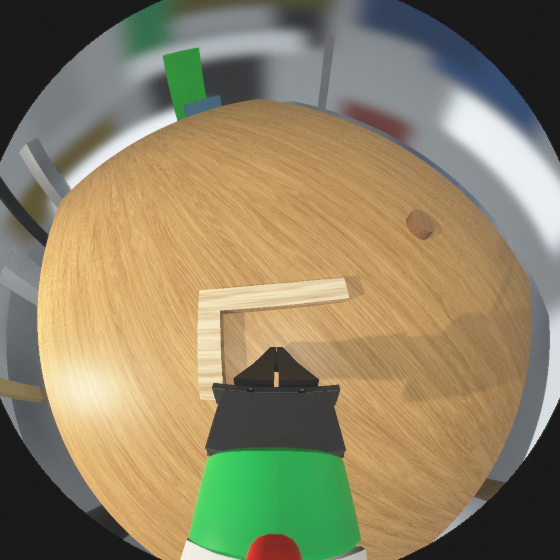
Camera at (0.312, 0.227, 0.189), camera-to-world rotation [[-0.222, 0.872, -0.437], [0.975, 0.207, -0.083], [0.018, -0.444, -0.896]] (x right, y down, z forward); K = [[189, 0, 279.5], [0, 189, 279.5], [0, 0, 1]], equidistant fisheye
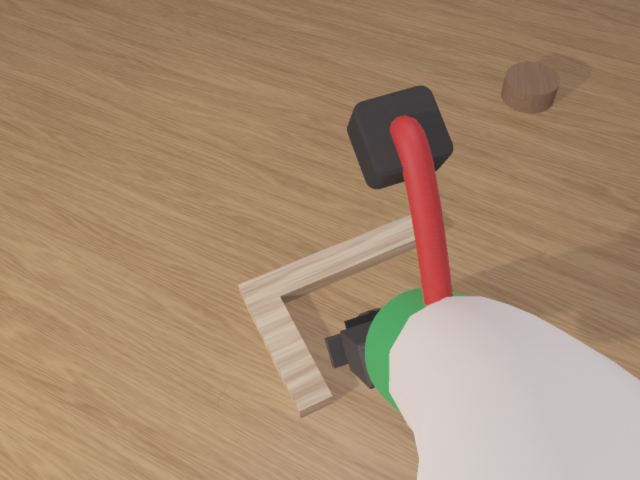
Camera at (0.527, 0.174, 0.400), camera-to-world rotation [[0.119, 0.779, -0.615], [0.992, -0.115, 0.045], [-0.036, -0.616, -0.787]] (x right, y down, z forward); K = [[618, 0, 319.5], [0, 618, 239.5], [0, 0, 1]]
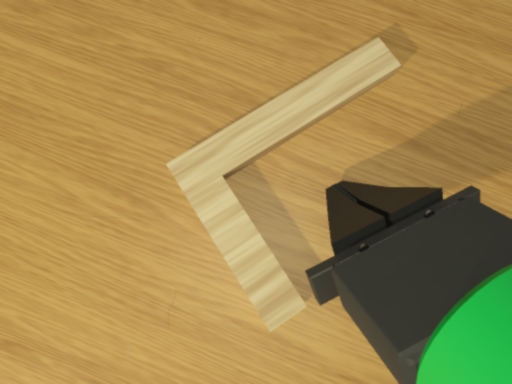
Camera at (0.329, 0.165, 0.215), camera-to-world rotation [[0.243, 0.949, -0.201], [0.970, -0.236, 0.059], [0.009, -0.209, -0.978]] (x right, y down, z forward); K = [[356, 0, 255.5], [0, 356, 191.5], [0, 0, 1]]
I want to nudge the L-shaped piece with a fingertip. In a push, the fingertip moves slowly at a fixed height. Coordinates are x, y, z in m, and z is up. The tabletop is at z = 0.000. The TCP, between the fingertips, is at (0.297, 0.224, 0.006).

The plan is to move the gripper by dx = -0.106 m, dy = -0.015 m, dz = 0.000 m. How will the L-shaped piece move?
It slides, and turns counterclockwise by about 30° (seen from above).
